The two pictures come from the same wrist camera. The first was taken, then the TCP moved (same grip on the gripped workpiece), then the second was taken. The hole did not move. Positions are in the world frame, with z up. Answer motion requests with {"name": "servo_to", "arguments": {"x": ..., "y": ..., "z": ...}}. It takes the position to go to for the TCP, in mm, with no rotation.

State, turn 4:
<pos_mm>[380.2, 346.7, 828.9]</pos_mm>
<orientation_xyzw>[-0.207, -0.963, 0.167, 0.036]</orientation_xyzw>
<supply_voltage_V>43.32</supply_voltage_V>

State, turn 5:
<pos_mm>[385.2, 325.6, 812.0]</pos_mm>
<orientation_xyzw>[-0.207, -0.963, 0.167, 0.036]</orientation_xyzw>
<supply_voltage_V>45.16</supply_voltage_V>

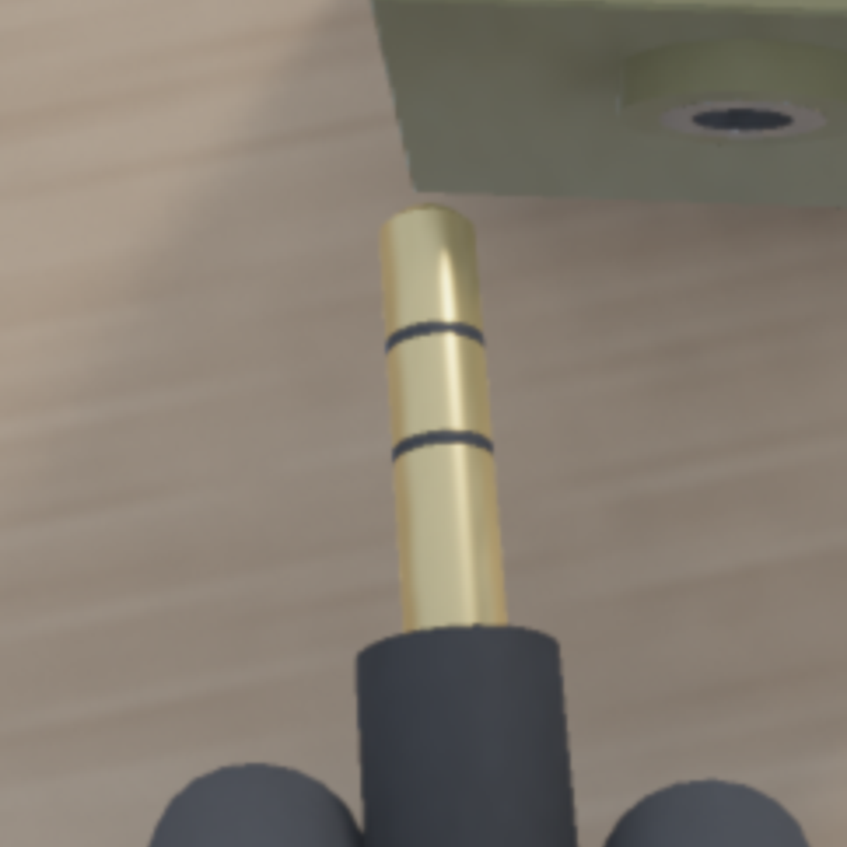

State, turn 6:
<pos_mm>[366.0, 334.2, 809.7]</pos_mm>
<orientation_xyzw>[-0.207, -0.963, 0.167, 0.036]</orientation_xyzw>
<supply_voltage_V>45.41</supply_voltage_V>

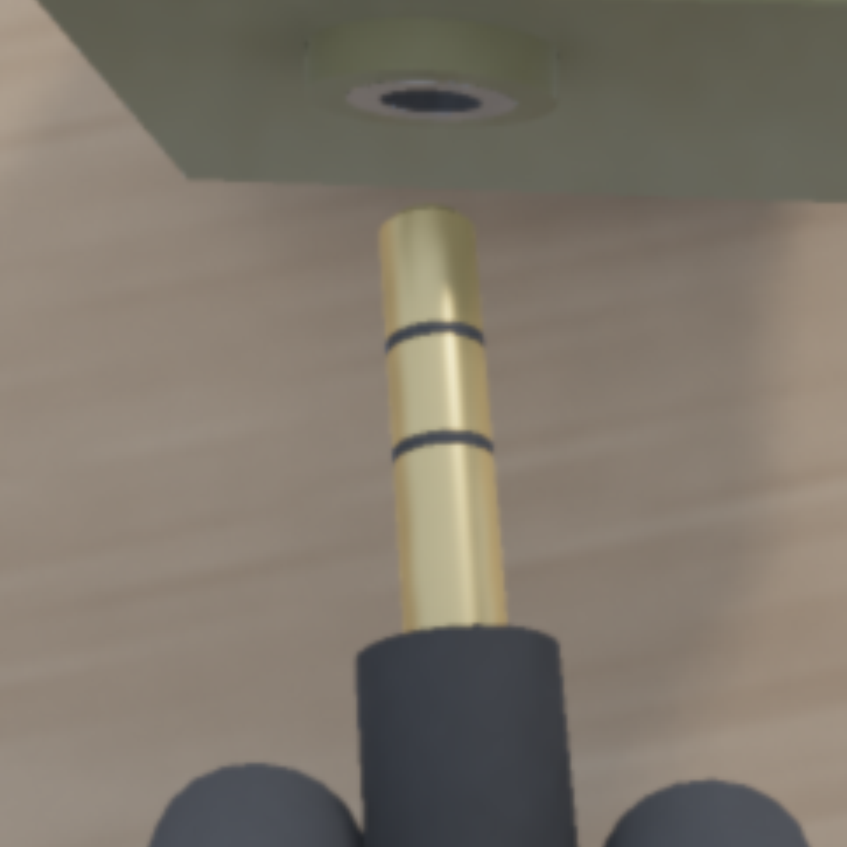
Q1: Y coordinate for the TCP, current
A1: 334.2 mm
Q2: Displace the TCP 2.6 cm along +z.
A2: {"name": "servo_to", "arguments": {"x": 366.0, "y": 334.2, "z": 835.7}}
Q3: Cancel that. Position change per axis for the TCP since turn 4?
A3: [-14.2, -12.5, -19.2]
